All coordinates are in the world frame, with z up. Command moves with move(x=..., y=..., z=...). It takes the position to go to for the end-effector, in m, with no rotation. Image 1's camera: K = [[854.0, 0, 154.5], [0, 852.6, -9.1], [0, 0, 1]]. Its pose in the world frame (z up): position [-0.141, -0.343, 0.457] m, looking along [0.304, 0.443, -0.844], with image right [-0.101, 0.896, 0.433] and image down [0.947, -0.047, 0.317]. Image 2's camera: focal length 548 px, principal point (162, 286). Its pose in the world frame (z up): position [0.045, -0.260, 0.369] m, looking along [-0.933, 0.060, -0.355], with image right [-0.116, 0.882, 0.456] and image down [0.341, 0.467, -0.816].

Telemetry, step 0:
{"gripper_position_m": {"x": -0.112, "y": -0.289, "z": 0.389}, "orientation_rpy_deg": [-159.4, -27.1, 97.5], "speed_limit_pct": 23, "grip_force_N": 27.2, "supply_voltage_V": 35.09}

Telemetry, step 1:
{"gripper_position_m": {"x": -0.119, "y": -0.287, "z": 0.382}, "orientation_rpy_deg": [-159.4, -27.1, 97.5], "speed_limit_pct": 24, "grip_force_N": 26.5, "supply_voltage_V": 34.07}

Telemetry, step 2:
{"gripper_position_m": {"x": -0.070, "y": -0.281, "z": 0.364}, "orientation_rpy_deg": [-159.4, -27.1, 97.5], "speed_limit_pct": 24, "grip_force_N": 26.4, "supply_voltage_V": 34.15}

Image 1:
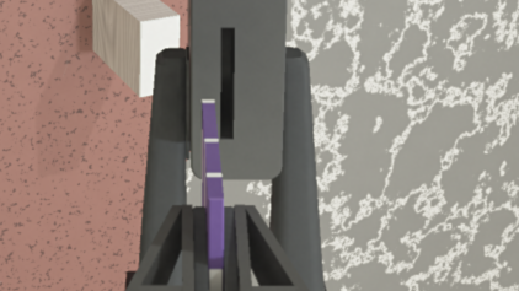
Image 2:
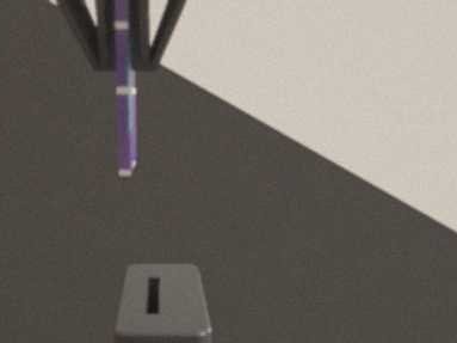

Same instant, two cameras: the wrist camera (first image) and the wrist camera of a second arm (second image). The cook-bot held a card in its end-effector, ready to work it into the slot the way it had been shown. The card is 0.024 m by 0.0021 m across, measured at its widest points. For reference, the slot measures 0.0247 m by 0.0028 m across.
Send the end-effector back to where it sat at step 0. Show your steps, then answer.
Now at {"x": -0.070, "y": -0.281, "z": 0.364}
Move by {"x": -0.042, "y": -0.008, "z": 0.025}
x: -0.070 - 0.042 = -0.112
y: -0.281 - 0.008 = -0.289
z: 0.364 + 0.025 = 0.389
=> move(x=-0.112, y=-0.289, z=0.389)
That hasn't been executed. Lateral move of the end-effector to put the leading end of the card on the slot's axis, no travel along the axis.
move(x=-0.073, y=-0.277, z=0.366)
